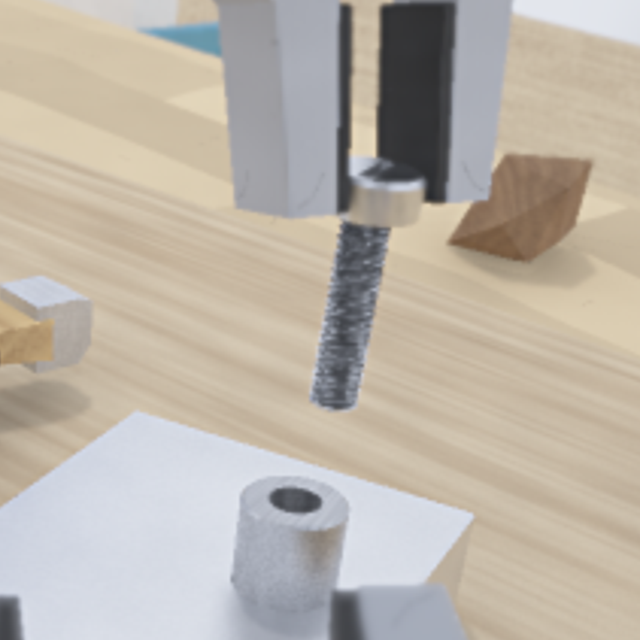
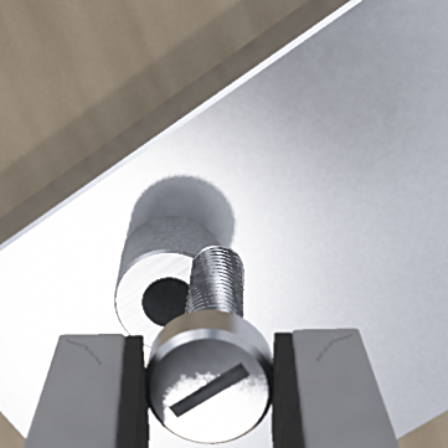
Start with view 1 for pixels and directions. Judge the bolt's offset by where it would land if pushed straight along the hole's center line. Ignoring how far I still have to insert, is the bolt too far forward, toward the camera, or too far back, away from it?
It's too far forward.

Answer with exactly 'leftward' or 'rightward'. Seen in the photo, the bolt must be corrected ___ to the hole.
leftward

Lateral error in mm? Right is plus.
3 mm

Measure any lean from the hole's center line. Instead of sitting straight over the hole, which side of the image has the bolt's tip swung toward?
Left

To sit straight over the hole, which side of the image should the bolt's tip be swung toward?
Right
